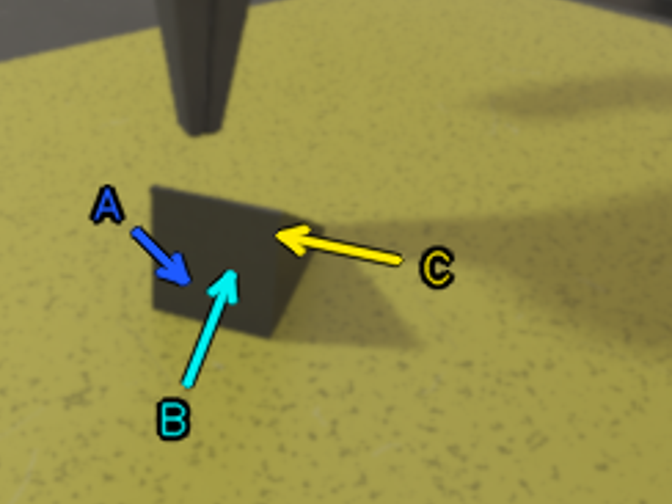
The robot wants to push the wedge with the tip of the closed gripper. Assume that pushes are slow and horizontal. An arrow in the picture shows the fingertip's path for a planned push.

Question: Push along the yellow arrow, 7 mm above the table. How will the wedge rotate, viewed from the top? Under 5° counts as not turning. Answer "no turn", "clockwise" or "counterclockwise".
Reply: counterclockwise
